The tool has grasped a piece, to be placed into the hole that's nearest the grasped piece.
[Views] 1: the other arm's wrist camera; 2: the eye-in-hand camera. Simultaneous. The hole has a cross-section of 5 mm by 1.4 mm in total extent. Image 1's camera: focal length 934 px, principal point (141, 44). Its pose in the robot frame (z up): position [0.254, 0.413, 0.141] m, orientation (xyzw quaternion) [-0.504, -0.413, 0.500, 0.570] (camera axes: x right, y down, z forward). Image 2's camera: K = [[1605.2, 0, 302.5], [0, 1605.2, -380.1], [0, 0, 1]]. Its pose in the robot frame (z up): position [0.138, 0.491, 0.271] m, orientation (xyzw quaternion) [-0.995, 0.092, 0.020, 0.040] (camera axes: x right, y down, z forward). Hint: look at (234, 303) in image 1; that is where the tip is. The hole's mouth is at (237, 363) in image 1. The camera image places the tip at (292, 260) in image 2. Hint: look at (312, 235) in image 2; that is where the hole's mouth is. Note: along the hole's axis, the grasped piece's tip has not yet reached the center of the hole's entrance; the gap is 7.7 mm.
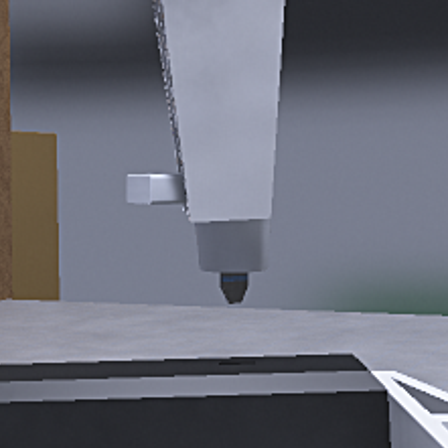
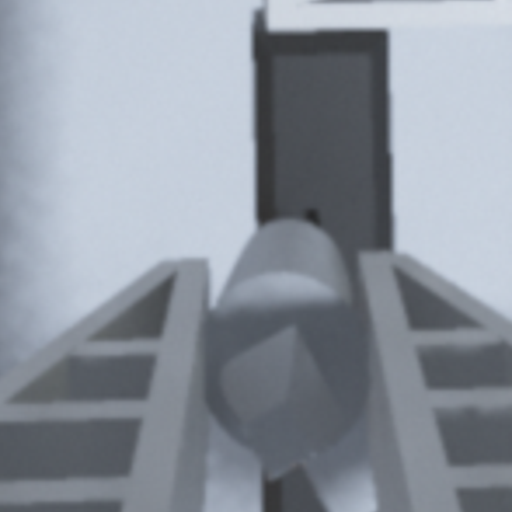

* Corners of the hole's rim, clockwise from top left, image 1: (218, 362), (254, 361), (255, 363), (219, 365)
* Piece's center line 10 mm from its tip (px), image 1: (232, 231)
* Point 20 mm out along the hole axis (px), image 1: (231, 216)
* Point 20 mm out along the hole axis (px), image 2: (318, 310)
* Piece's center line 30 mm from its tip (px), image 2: (282, 389)
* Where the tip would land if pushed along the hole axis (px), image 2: (291, 234)
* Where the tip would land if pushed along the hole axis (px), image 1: (236, 359)
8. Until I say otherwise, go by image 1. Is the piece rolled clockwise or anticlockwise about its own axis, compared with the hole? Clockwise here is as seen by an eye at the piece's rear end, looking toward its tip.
Anticlockwise
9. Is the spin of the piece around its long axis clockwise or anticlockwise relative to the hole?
Anticlockwise
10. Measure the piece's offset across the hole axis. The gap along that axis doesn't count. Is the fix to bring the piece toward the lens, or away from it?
Toward the lens, 2.0 mm.
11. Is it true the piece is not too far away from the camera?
No
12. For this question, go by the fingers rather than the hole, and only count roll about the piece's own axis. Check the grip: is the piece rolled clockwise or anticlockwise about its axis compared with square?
Anticlockwise
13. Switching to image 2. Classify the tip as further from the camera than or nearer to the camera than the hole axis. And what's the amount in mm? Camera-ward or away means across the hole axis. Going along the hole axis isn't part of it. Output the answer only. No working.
Nearer, 0.3 mm
